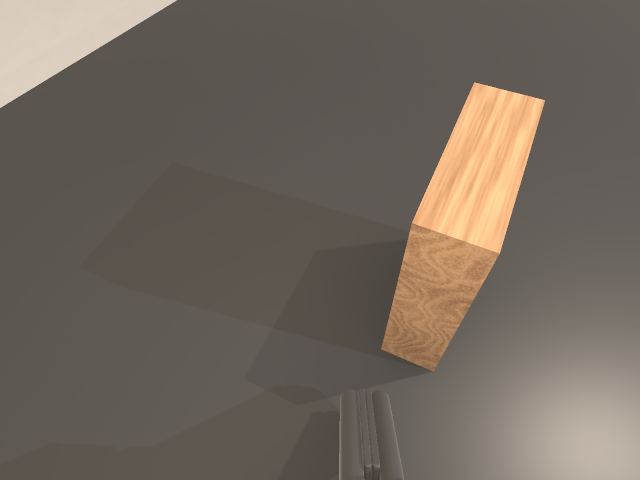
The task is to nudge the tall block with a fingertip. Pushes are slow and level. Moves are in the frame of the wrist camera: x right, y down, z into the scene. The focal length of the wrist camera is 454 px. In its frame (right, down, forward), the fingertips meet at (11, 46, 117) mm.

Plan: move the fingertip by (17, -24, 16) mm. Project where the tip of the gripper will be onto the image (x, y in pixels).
(418, 317)

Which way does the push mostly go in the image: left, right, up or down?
up

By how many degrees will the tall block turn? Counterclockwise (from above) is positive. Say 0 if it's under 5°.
0

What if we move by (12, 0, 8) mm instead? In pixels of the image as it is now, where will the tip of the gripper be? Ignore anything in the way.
(404, 408)
